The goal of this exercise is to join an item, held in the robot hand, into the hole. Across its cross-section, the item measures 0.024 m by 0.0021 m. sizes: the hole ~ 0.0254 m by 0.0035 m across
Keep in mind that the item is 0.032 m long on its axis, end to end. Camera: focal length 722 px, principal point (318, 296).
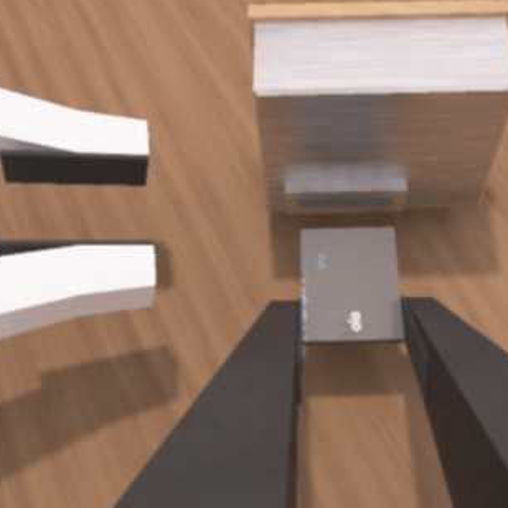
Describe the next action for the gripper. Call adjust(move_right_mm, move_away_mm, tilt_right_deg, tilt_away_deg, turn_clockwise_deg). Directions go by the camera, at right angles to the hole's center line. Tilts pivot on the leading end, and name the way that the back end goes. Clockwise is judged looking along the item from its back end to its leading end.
adjust(0.0, 0.0, 0, 0, 0)
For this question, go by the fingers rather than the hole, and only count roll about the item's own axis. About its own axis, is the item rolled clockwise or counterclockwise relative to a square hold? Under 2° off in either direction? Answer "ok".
ok
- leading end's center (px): (347, 229)
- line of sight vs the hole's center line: 54°
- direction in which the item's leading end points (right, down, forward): [-0.03, -0.88, 0.47]
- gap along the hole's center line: 8.7 mm
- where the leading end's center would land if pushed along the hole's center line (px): (345, 202)
